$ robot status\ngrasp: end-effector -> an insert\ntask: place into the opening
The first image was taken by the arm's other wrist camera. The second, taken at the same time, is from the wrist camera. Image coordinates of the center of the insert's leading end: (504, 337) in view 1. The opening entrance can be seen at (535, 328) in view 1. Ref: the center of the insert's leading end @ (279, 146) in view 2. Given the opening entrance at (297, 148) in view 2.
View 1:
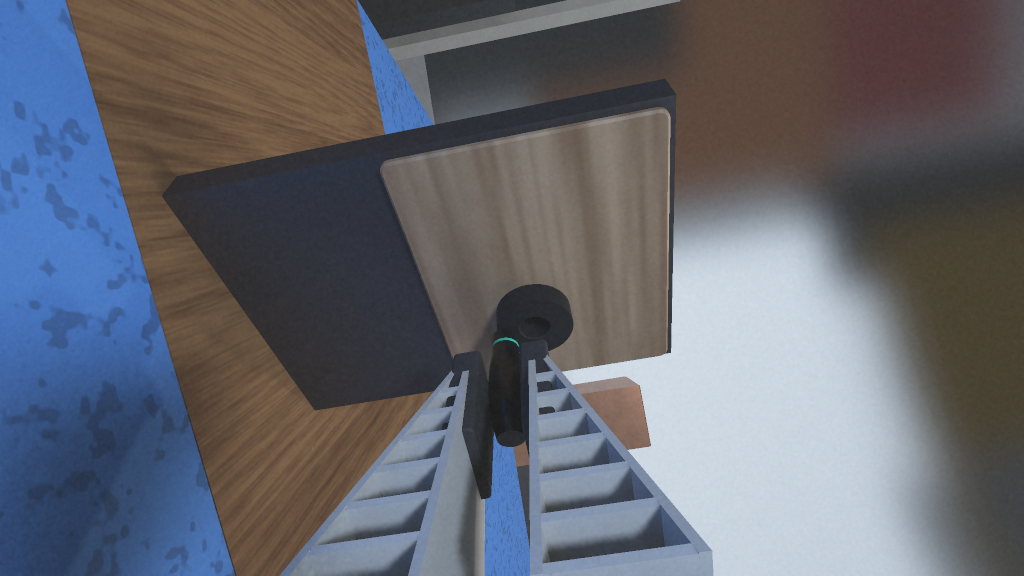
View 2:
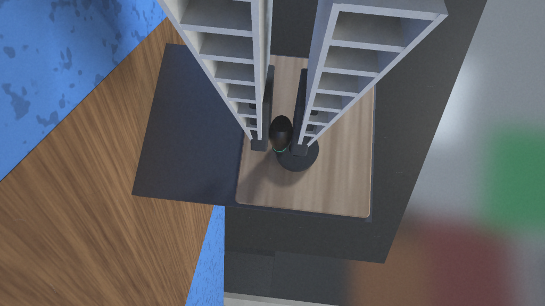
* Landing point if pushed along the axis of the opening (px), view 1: (504, 334)
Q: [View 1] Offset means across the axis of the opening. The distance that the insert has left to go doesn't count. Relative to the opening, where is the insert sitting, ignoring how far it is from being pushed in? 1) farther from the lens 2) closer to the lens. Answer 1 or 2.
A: 1
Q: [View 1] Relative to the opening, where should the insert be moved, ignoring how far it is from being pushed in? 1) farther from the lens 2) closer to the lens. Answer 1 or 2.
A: 2
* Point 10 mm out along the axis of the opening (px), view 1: (538, 353)
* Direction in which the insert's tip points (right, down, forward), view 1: [-0.06, -0.67, 0.74]
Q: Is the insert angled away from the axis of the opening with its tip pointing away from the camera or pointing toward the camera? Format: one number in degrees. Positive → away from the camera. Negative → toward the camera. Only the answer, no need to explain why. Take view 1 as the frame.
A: 0
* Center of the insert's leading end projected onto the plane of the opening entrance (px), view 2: (279, 146)
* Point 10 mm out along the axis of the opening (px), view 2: (299, 142)
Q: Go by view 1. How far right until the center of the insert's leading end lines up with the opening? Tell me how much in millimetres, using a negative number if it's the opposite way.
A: 9.4
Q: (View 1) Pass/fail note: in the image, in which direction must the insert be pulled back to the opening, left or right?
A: Right
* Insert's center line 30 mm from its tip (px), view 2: (281, 127)
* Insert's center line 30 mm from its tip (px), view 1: (510, 422)
